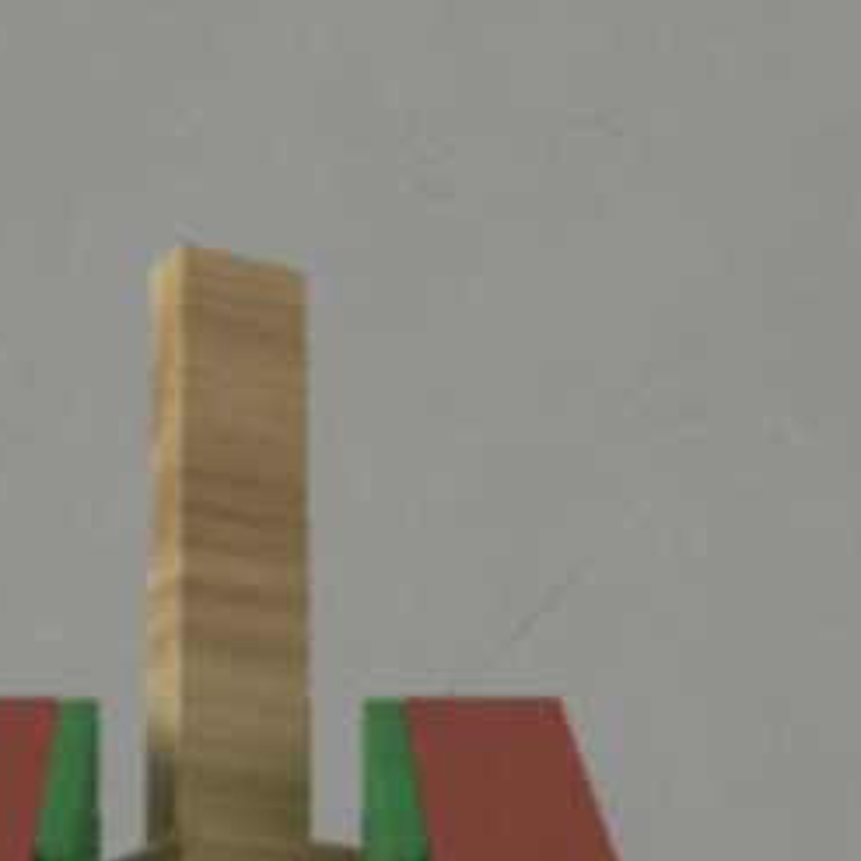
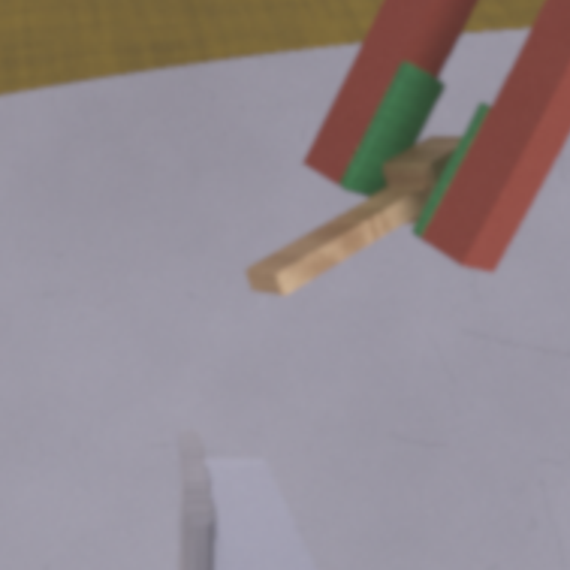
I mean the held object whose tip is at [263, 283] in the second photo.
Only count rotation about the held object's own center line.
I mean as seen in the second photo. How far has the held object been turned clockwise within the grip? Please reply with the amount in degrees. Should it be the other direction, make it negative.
-29
